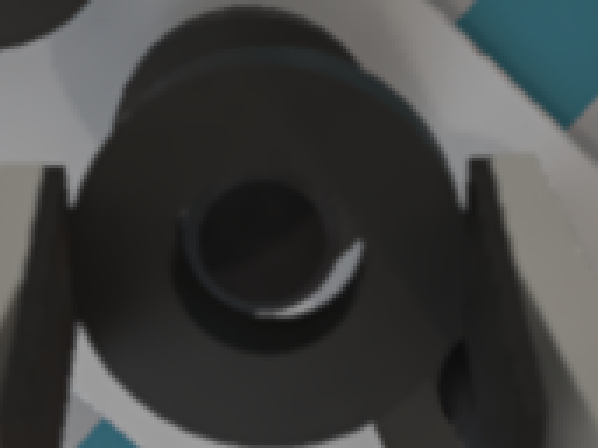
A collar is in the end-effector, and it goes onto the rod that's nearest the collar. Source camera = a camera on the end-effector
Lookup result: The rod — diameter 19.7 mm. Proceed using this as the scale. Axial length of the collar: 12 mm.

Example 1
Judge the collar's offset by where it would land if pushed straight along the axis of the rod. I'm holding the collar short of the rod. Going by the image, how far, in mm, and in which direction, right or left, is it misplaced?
1.4 mm, right
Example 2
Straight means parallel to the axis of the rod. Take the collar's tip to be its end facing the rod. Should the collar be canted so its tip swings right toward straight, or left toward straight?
Left
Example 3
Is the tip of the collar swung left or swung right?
It's swung right.
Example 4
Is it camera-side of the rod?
Yes.
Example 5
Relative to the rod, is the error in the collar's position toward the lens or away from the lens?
Toward the lens
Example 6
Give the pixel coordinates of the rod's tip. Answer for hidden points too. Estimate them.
(262,242)
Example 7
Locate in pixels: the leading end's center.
(272,230)
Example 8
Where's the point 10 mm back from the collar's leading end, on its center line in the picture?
(267,256)
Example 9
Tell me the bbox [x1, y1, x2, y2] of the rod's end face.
[198, 179, 326, 303]
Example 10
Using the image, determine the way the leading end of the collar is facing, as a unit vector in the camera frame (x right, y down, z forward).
[0.06, -0.24, 0.97]
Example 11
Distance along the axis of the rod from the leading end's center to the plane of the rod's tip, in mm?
9.0 mm
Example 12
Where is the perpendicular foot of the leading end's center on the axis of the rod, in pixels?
(265,263)
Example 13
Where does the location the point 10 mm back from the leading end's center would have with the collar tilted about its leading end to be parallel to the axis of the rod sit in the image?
(276,254)
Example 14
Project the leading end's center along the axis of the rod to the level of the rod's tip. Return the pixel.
(269,210)
